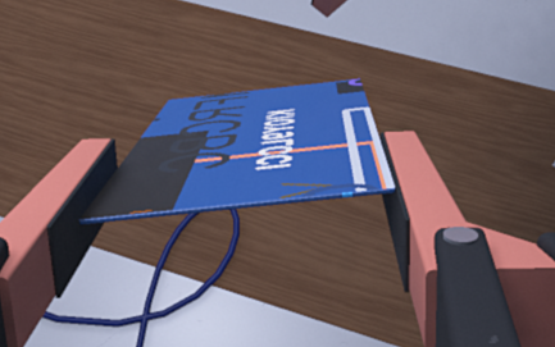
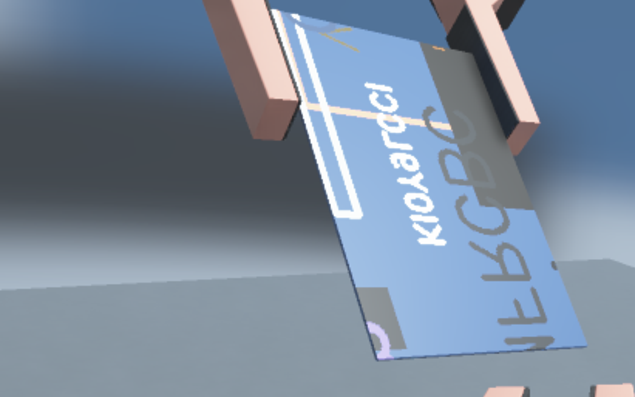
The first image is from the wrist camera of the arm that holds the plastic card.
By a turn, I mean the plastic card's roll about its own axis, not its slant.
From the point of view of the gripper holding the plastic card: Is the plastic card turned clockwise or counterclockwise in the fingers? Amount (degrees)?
5 degrees counterclockwise
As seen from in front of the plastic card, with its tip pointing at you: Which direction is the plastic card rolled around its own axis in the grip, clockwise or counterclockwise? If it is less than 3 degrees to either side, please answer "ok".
clockwise
